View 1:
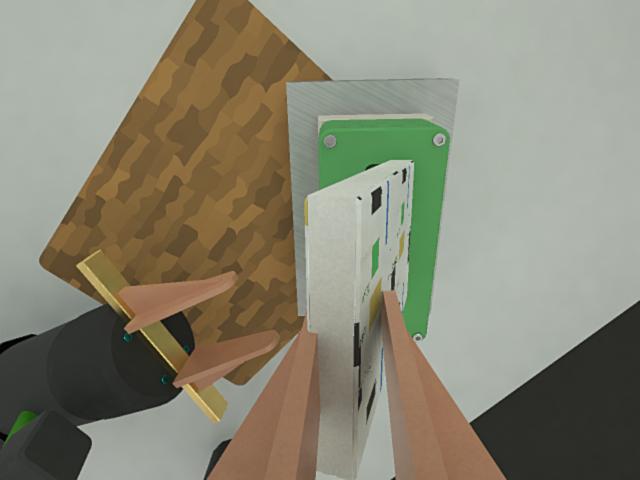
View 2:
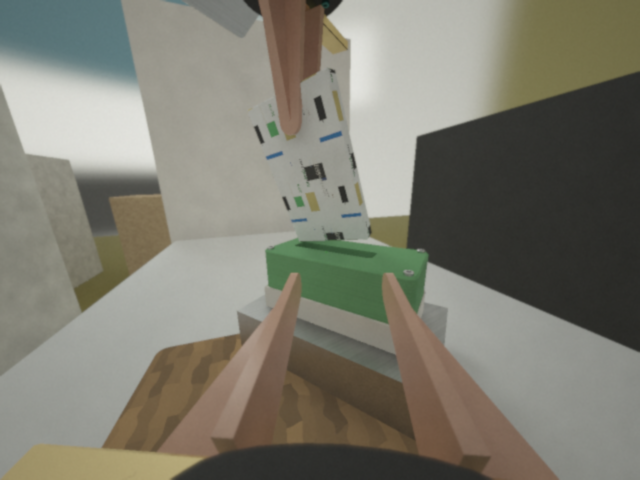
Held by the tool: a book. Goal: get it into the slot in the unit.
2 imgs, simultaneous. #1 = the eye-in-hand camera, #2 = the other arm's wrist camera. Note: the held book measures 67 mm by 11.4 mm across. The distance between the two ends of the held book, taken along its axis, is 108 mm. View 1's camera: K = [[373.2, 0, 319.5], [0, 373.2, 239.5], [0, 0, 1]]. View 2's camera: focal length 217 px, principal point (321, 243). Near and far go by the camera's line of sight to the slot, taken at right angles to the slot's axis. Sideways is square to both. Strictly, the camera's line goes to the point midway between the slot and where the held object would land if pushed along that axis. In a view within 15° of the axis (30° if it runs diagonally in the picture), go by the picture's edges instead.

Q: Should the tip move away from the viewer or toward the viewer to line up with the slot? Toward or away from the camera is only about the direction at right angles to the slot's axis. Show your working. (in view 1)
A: View 1: tip at (398, 231), slot at (378, 234)
View 2: tip at (332, 237), slot at (332, 249)
Let g be the gap along the axis, d the offset away from view 1's camera, and s the offset to the right in view 1
s ≈ 9.5 mm
In view 1 it looks 1.7 mm out along the axis: 0.42 g + 0.91 d - 0.05 s = 1.7
In view 2 it looks 9.8 mm out along the axis: 0.96 g - 0.03 d + 0.29 s = 9.8
Solving: g = 7.3 mm, d = -1.0 mm
Final answer: away

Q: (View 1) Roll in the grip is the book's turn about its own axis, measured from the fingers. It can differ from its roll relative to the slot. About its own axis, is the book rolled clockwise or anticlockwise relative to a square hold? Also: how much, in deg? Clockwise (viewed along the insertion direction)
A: clockwise, 1 deg

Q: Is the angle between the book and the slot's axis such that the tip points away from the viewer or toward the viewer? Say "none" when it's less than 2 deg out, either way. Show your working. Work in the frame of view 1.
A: Tip at (398, 231)
50 mm back along its center line: (379, 265)
If it were straight, that would be at (423, 286)
The difference has a component of 30.4 px toward the viewer
At about 2.44 px/mm, that's 30.4 / 2.44 = 12.5 mm
Its back end leans asin(12.5 / 50) = 14° that way, so its tip points away from the viewer
Final answer: away

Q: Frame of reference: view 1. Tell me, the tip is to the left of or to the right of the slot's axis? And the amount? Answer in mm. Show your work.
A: Tip at (398, 231), slot at (378, 234)
Gap along the axis ≈ 7.4 mm
Pushed straight in, it lands at (395, 226)
Its miss has a component of 19.3 px to the right
Scale that way ≈ 2.05 px/mm
Offset = 19.3 / 2.05 = 9.4 mm
Final answer: right, 9.4 mm
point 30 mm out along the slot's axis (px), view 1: (387, 262)
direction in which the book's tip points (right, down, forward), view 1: [0.32, -0.26, 0.91]
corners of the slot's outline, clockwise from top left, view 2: (292, 245), (303, 241), (378, 252), (371, 258)
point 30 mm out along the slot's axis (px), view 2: (332, 212)
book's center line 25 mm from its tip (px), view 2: (324, 210)
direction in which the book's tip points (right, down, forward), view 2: [0.30, 0.85, 0.43]
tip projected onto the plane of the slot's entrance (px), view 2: (332, 245)
